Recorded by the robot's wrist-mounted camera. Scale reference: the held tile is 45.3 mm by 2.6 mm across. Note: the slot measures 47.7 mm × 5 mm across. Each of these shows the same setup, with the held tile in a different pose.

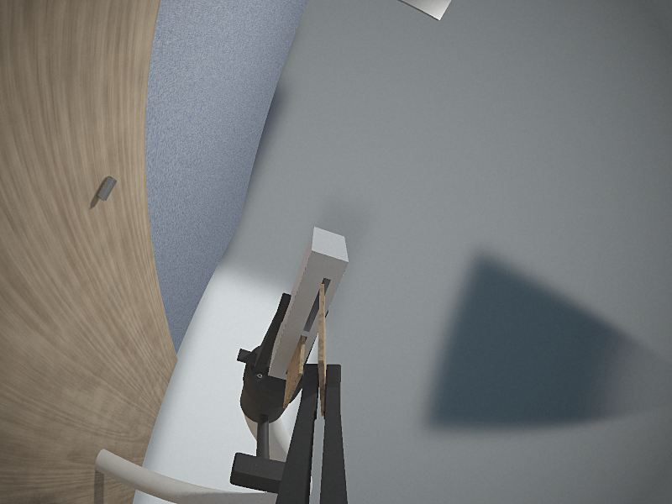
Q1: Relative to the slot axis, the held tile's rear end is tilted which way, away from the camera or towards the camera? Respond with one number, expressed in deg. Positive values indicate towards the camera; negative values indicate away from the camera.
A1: -1.2
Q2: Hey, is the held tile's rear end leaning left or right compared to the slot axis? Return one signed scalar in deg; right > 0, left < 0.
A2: -0.1
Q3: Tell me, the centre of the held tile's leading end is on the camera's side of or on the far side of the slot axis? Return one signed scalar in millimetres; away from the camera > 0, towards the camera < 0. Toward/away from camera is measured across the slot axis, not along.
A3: -7.0
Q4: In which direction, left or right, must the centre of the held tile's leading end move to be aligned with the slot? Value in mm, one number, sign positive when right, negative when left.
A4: -4.6
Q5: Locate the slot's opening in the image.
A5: (316, 306)
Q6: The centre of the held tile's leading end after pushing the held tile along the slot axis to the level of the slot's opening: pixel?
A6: (322, 298)

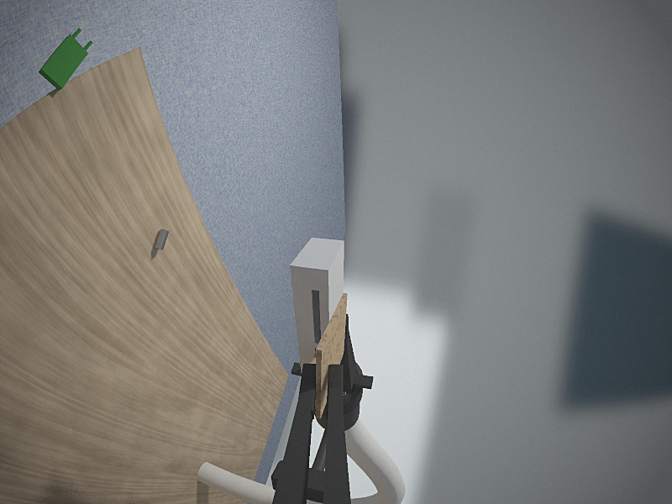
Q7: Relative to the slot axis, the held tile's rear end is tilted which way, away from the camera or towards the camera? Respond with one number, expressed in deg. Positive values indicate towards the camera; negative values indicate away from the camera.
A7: 10.1
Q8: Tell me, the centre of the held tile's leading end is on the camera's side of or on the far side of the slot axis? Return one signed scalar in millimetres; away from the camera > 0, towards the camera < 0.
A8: -10.2
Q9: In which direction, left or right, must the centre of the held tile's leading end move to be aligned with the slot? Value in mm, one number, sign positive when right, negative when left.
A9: -17.9
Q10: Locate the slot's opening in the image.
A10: (316, 319)
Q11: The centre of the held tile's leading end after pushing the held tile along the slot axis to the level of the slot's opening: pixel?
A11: (345, 318)

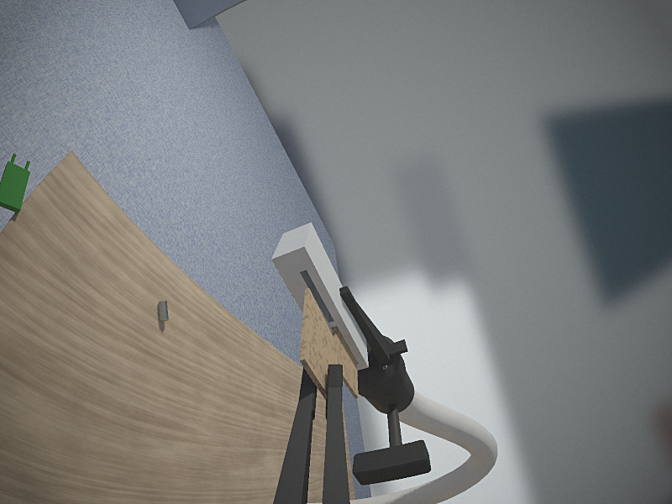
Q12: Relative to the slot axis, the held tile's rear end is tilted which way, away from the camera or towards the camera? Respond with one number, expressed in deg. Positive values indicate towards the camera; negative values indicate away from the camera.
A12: 3.9
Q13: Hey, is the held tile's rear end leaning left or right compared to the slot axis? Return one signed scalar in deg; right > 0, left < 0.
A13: 3.5
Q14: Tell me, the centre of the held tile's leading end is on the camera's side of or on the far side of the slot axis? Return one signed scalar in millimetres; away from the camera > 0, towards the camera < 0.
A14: -2.3
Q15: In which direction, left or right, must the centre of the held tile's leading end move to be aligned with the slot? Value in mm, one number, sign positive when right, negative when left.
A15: -3.7
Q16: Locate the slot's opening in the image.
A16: (317, 298)
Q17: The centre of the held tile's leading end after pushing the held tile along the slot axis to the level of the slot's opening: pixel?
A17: (323, 296)

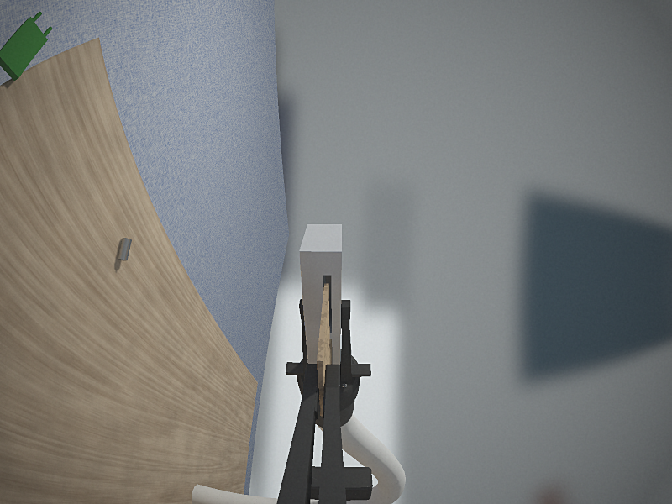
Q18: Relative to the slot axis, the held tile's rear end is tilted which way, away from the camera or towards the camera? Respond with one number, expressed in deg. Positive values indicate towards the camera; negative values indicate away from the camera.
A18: 0.0
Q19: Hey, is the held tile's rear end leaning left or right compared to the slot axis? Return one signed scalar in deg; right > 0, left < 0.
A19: 0.0
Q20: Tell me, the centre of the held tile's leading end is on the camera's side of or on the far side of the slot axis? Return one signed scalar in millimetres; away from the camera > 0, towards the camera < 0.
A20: 0.0
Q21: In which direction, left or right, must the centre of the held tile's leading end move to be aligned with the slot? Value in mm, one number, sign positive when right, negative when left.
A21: 0.0
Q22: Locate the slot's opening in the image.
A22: (327, 306)
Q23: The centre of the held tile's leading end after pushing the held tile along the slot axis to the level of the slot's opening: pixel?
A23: (327, 306)

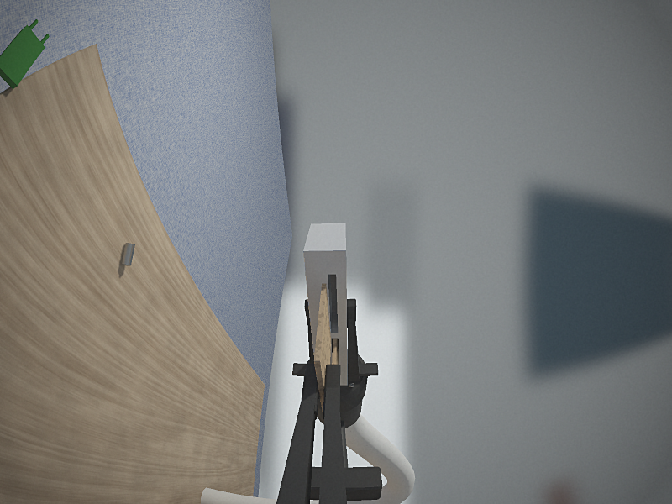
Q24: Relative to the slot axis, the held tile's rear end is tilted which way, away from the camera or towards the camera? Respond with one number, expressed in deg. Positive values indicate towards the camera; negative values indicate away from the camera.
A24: 0.0
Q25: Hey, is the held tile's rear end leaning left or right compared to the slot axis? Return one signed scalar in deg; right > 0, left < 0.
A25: 0.3
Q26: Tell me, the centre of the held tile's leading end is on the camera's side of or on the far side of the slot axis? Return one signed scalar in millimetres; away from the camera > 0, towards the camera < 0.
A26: 1.2
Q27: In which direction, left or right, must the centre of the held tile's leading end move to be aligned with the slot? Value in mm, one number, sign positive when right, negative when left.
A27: 3.9
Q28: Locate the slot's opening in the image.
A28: (333, 305)
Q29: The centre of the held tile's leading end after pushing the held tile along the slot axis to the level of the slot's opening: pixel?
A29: (327, 307)

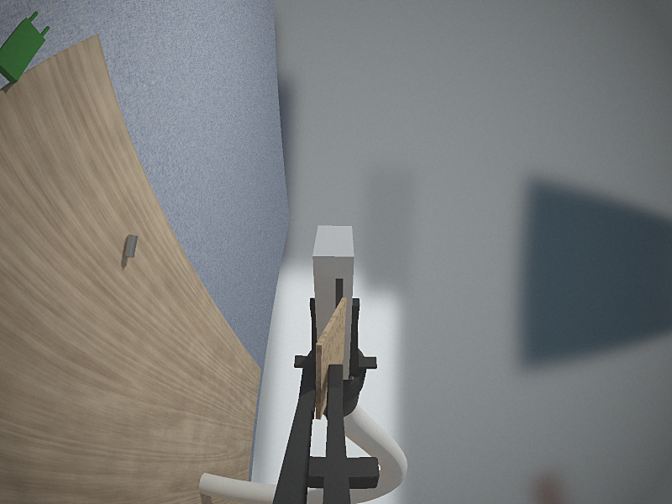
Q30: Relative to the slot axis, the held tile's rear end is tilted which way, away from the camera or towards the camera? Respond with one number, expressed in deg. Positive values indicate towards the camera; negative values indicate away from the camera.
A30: 18.4
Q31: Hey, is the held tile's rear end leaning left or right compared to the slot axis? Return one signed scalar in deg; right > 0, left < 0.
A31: -10.9
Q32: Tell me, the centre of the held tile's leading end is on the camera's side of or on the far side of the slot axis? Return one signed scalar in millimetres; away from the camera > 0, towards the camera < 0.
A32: 6.2
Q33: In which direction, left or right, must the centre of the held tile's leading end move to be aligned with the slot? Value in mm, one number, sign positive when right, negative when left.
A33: -2.7
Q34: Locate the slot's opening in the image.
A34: (339, 307)
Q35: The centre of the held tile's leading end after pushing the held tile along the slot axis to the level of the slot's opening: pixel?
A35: (342, 314)

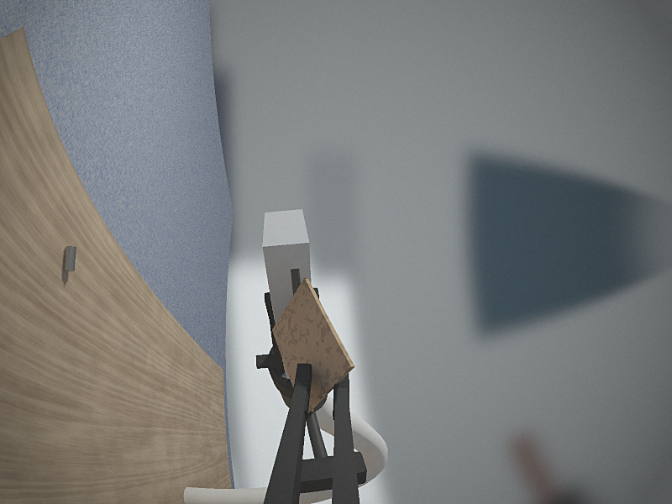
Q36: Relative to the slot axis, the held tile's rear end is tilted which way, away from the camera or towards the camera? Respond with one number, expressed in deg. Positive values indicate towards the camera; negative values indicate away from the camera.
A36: -6.5
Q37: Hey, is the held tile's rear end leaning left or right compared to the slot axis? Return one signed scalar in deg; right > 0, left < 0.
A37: 13.0
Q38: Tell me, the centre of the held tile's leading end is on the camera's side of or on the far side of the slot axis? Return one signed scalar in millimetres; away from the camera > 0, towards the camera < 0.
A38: 1.5
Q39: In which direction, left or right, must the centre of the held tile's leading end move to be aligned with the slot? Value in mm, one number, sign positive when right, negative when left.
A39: 5.8
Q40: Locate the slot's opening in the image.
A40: (297, 300)
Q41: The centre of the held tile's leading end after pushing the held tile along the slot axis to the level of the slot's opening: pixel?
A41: (288, 303)

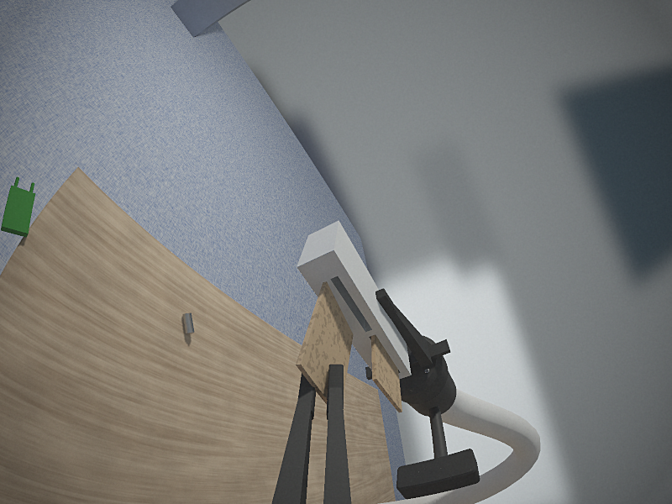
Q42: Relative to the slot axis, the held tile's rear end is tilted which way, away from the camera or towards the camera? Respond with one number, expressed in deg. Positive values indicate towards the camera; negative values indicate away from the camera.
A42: -2.8
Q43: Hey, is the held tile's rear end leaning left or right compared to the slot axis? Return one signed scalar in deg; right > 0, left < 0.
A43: -4.9
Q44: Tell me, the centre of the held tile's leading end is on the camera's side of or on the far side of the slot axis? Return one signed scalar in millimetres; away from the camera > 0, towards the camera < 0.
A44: 2.0
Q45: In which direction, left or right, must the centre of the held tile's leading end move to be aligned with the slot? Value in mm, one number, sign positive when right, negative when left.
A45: 8.3
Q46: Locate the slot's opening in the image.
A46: (352, 306)
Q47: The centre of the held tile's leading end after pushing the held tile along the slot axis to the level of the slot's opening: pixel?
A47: (339, 307)
